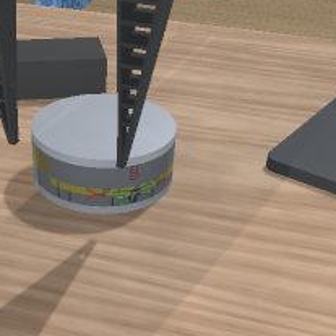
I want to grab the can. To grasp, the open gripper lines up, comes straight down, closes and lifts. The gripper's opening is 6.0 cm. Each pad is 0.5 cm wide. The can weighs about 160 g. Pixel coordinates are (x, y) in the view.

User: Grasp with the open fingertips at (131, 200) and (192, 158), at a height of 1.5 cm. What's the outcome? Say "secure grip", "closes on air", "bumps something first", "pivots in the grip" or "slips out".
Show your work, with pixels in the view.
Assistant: Way in: clear.
The fingers overlap it by 2.0 cm from their tips.
They meet a corner or a slope.
That's too steep for friction to hold.
Answer: slips out
